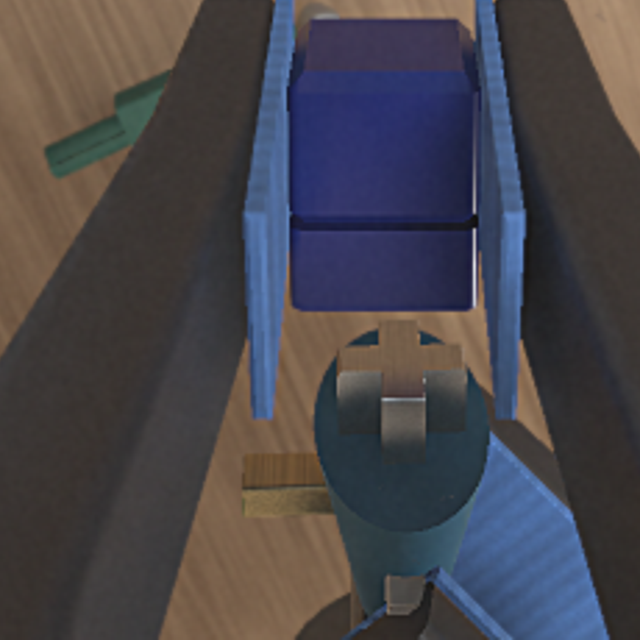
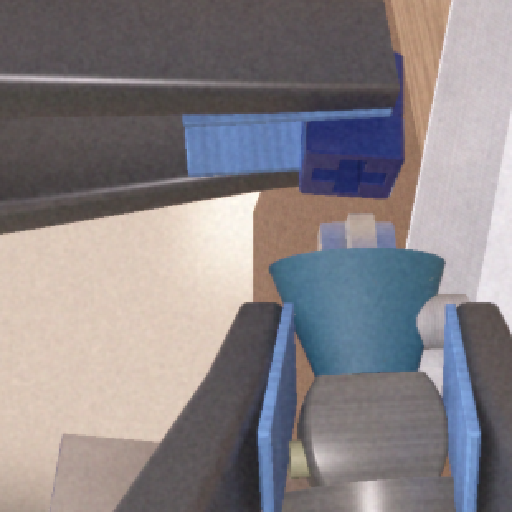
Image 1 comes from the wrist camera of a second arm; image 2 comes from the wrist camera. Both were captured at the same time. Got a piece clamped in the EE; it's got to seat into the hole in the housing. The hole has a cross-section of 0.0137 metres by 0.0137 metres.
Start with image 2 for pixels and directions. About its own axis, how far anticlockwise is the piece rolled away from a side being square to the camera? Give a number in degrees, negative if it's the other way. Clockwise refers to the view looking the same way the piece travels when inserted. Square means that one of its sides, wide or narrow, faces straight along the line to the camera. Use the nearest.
-11
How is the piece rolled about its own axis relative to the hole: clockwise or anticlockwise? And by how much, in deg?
clockwise, 2 deg
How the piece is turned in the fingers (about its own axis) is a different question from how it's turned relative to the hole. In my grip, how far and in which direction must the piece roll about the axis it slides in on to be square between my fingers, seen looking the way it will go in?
10° counterclockwise
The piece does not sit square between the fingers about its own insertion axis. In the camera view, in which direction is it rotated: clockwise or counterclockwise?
Clockwise
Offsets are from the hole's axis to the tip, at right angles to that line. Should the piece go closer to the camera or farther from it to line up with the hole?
Farther
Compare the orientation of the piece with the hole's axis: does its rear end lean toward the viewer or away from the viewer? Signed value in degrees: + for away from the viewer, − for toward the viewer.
1
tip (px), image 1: x=401, y=357
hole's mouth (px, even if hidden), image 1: x=384, y=266
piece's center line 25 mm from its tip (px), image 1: x=400, y=552
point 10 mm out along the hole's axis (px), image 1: x=384, y=355
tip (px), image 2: x=355, y=226
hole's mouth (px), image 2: x=349, y=177
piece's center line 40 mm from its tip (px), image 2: x=373, y=451
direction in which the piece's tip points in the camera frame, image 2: [-0.09, -0.92, 0.38]
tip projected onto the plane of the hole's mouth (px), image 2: x=355, y=173
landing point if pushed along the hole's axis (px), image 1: x=401, y=262
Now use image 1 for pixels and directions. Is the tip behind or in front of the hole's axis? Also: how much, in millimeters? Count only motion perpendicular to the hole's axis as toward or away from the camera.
behind, 1.0 mm
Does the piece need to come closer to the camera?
Yes.
